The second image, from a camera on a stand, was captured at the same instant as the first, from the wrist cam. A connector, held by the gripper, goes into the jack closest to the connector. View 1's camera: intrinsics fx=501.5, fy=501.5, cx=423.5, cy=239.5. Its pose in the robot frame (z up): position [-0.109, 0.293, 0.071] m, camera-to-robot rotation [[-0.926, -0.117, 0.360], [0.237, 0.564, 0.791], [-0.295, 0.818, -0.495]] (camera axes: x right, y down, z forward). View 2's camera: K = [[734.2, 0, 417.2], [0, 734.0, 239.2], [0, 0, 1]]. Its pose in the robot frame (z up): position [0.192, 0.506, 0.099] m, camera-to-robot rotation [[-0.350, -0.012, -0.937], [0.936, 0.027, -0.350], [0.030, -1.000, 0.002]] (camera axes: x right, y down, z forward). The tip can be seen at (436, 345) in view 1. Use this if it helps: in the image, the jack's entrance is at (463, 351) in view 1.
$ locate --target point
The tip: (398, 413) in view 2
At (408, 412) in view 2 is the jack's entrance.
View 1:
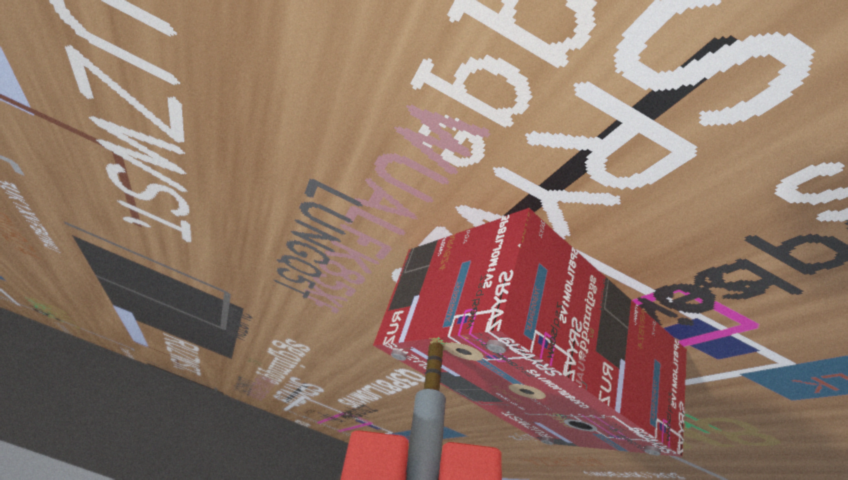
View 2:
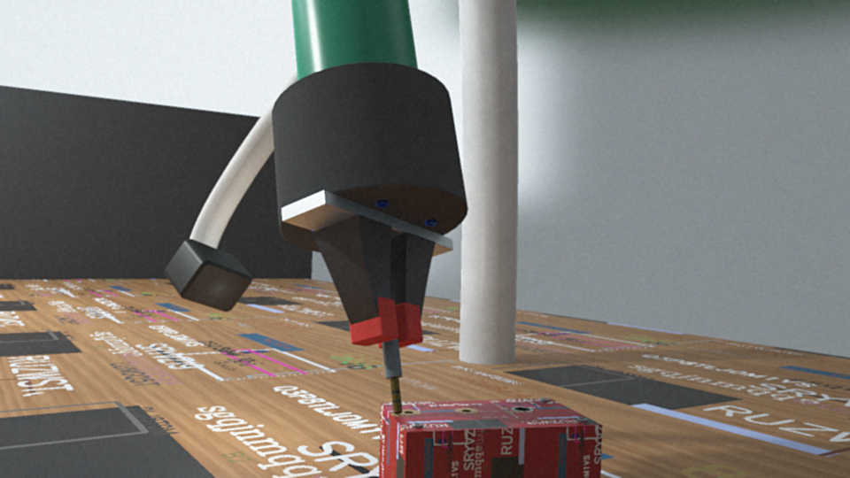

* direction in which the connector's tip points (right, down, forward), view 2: [0.12, 0.94, -0.32]
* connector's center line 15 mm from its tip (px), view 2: (393, 374)
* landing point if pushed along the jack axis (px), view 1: (437, 343)
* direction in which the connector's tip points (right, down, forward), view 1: [0.11, -0.65, 0.75]
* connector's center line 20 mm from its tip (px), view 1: (427, 423)
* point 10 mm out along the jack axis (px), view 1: (452, 392)
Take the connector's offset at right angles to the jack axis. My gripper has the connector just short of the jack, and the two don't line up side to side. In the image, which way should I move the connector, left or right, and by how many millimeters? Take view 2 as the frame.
Right, 4 mm
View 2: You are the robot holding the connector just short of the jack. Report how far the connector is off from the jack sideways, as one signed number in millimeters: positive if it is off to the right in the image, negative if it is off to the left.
-4 mm
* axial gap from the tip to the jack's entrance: 1 mm
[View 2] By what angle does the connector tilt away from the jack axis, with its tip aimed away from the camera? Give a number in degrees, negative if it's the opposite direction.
-19
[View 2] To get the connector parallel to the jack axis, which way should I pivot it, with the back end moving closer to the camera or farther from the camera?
closer
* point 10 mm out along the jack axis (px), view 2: (409, 387)
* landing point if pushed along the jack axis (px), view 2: (398, 415)
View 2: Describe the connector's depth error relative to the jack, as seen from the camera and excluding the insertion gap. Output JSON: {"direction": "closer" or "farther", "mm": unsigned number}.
{"direction": "closer", "mm": 5}
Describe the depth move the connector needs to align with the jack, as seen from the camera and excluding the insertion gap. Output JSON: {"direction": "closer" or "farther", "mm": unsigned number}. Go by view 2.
{"direction": "farther", "mm": 5}
